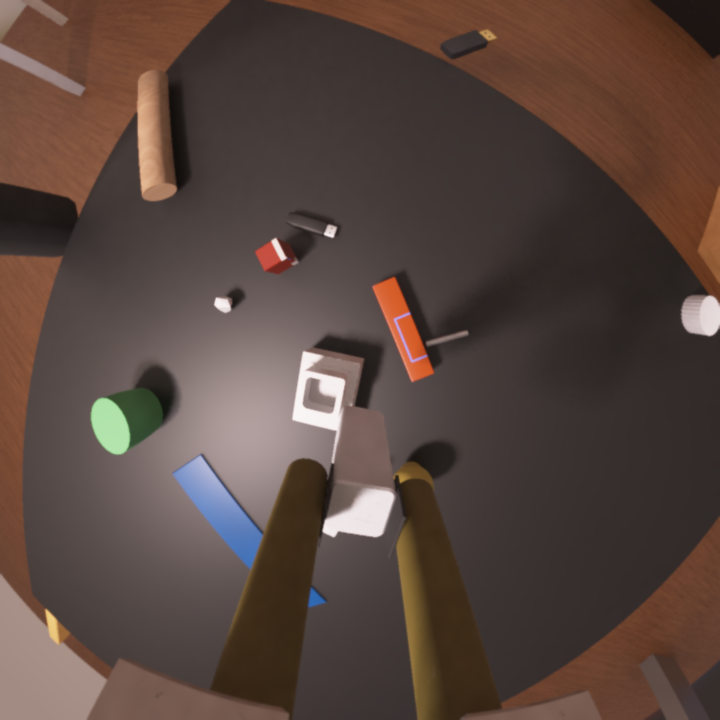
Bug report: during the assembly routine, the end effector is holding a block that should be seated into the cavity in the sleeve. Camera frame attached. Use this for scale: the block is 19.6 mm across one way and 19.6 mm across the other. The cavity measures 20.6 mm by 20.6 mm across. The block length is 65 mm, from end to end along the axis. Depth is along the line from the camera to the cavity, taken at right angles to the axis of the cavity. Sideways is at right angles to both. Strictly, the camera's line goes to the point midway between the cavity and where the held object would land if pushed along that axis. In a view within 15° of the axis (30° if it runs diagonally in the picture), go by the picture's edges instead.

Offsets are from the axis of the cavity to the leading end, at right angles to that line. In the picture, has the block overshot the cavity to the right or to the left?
It has overshot to the right.

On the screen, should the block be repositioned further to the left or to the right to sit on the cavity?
It should be repositioned further to the left.

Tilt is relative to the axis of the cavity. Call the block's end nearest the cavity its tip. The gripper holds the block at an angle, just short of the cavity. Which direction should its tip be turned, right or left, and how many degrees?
Right, 7.3 degrees
